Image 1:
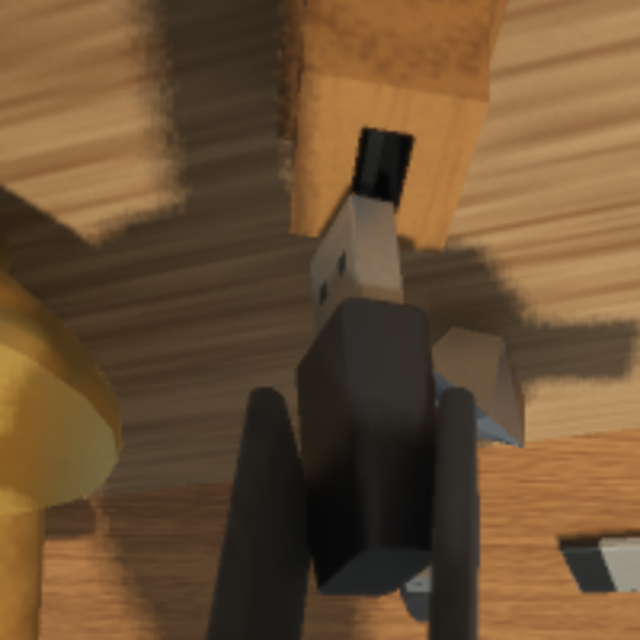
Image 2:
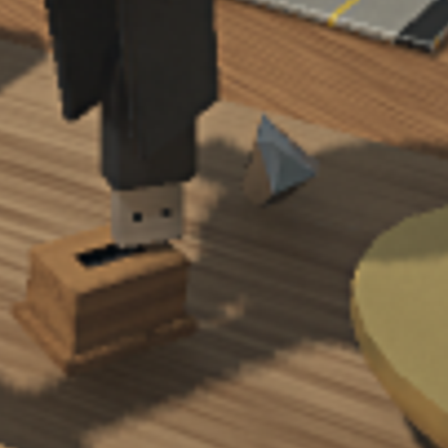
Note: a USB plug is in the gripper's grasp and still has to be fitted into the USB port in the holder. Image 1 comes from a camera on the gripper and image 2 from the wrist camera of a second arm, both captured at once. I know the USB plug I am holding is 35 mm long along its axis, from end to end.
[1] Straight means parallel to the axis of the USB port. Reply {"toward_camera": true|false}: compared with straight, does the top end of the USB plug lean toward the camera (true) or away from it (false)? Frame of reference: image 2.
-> {"toward_camera": false}
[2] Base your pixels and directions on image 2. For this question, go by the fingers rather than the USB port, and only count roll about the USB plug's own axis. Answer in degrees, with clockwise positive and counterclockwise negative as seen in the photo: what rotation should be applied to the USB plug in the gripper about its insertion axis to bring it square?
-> -28°
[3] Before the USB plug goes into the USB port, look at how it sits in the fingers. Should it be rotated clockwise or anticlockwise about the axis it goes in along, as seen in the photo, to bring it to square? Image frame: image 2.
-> It should be rotated anticlockwise.
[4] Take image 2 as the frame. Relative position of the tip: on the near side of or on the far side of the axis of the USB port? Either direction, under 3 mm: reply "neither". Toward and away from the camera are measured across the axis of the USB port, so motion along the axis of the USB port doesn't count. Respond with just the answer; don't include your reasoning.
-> neither
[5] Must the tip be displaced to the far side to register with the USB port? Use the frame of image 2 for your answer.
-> no
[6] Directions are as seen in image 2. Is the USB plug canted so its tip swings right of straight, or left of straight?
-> Right
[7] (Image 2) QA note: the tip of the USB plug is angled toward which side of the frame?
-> Right
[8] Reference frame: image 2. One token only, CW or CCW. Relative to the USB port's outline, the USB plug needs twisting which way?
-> CCW
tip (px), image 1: (350, 232)
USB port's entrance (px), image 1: (380, 174)
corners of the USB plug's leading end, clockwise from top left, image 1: (350, 192), (394, 201), (350, 268), (309, 261)
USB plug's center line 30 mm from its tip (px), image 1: (373, 516)
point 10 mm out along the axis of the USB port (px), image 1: (375, 265)
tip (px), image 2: (147, 238)
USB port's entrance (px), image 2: (109, 253)
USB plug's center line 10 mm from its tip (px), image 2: (147, 187)
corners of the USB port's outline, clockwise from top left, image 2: (72, 255), (131, 237), (146, 251), (87, 269)
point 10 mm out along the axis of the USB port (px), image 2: (114, 205)
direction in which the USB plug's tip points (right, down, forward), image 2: [0.03, 0.92, 0.40]
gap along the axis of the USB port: 2.5 mm
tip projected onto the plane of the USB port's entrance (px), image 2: (145, 250)
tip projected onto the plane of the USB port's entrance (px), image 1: (351, 210)
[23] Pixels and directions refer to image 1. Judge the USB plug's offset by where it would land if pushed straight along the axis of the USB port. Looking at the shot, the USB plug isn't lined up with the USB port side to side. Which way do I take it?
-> Right
